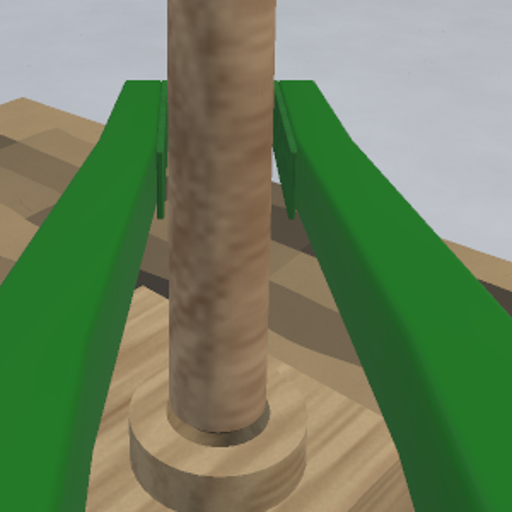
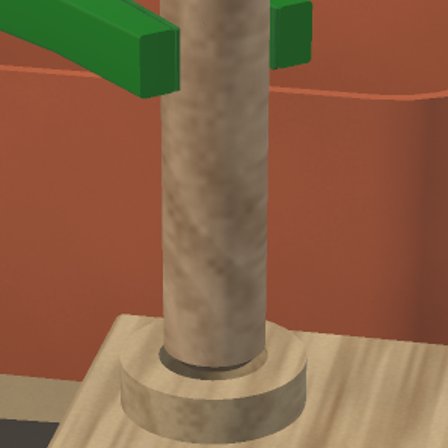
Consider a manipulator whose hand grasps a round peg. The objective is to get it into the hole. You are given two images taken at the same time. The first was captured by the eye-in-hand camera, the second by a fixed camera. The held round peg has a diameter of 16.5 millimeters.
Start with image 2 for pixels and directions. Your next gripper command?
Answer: It's lined up and straight, so push it straight in.

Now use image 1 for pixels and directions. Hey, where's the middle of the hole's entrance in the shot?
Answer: x=218, y=409

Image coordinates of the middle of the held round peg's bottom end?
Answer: x=217, y=408

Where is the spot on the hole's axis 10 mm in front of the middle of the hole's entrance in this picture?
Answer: x=218, y=358

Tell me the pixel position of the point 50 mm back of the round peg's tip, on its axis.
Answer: x=220, y=135

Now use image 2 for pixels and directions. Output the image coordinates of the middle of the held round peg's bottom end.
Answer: x=214, y=354

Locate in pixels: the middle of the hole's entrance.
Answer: x=213, y=354

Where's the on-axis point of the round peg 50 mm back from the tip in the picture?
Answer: x=214, y=60

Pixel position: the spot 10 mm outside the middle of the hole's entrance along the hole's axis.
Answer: x=213, y=299

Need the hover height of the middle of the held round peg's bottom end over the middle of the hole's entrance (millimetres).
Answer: 0.1 mm

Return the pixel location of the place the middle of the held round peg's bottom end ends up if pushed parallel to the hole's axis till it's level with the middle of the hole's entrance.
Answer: x=214, y=354

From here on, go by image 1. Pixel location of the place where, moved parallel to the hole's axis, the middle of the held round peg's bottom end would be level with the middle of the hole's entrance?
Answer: x=217, y=408
